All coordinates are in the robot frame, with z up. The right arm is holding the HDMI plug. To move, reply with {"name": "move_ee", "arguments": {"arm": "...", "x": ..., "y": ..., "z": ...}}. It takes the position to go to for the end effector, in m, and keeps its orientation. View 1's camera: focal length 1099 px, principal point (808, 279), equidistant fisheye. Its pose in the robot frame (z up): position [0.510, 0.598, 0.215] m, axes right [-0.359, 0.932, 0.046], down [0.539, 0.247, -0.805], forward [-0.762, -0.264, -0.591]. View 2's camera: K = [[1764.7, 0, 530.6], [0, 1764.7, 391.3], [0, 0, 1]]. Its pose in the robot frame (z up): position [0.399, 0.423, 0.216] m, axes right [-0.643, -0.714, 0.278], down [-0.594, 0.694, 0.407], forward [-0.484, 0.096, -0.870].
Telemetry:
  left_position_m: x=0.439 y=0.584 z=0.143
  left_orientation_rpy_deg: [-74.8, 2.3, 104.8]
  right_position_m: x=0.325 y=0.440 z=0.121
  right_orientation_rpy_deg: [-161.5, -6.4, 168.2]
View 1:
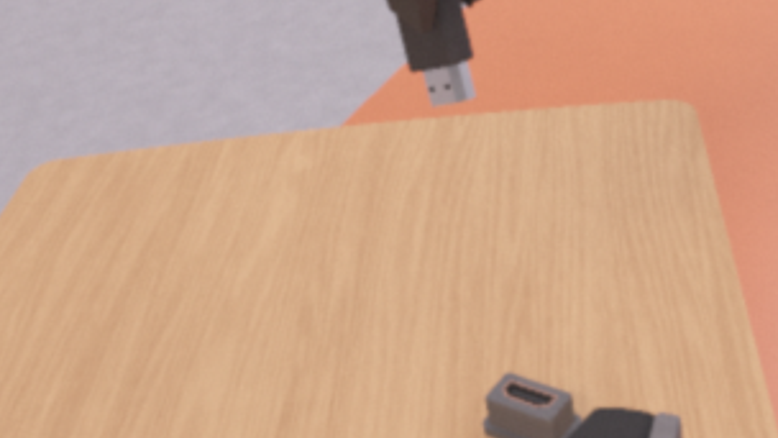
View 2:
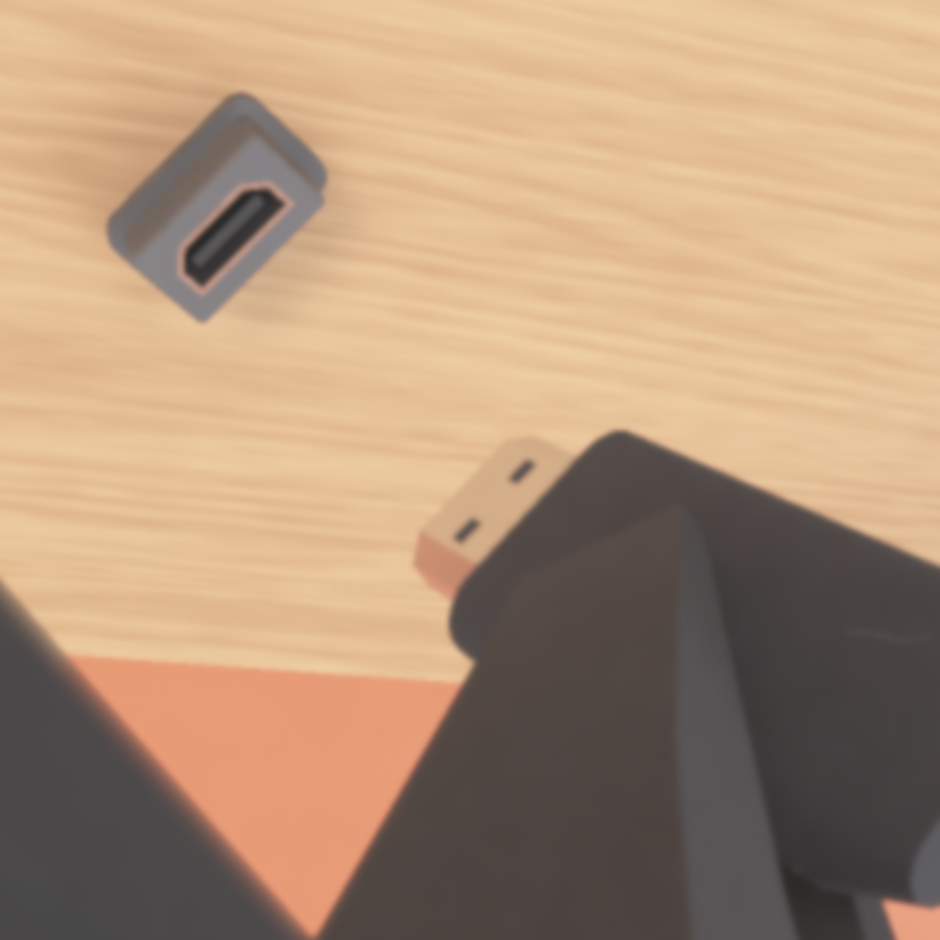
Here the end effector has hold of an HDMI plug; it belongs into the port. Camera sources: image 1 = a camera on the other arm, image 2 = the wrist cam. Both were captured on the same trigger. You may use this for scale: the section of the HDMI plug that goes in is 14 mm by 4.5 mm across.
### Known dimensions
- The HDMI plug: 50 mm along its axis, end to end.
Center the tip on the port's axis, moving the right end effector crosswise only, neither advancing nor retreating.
{"name": "move_ee", "arguments": {"arm": "right", "x": 0.325, "y": 0.451, "z": 0.121}}
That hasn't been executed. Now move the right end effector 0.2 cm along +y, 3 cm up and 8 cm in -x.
{"name": "move_ee", "arguments": {"arm": "right", "x": 0.245, "y": 0.442, "z": 0.151}}
